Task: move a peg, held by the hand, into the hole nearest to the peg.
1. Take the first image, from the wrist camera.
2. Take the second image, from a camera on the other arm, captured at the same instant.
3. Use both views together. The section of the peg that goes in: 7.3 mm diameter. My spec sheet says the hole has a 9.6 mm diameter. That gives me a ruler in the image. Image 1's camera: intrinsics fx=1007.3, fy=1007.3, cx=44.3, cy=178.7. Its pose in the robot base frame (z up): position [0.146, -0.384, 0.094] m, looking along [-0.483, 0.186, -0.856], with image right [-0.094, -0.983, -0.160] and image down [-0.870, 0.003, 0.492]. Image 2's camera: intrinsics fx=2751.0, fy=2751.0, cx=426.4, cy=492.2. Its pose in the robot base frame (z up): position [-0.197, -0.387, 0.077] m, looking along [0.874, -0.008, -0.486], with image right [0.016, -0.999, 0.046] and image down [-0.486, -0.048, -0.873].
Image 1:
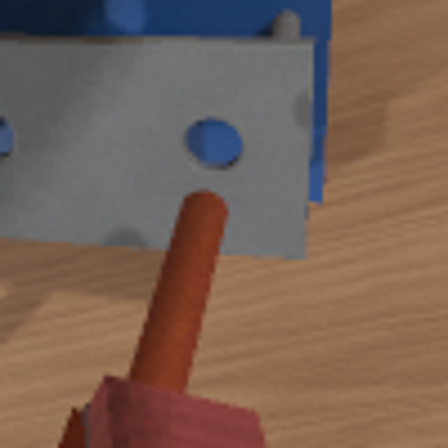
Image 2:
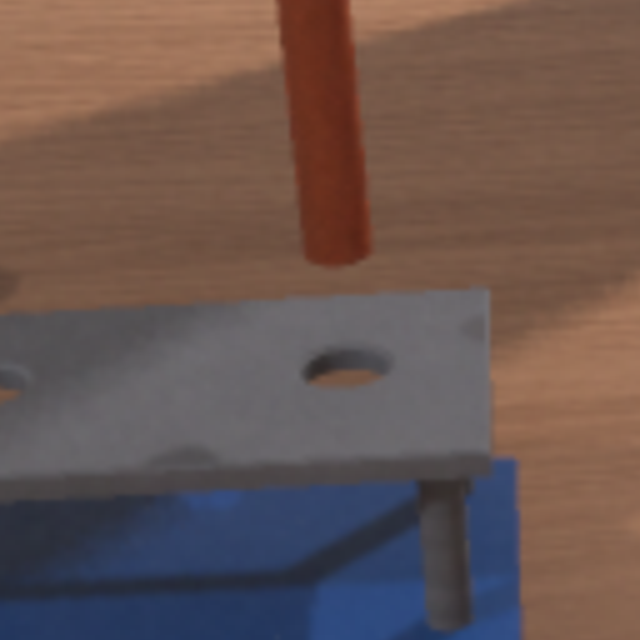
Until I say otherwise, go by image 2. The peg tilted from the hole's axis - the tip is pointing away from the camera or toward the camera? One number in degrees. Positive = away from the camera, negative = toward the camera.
1.3

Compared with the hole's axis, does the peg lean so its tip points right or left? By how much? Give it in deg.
Right, 0.7°

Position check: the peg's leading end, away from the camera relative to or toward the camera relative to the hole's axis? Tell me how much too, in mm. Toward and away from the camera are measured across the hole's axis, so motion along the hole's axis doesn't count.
Toward, 3.3 mm
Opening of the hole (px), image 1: [212, 147]
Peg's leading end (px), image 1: [204, 210]
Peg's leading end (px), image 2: [338, 251]
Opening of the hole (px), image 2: [344, 365]
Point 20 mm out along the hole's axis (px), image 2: [329, 192]
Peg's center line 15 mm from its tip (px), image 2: [324, 116]
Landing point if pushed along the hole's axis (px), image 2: [350, 378]
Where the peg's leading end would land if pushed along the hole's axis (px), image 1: [216, 164]

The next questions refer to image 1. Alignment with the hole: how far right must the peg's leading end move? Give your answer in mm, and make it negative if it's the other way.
-1.5
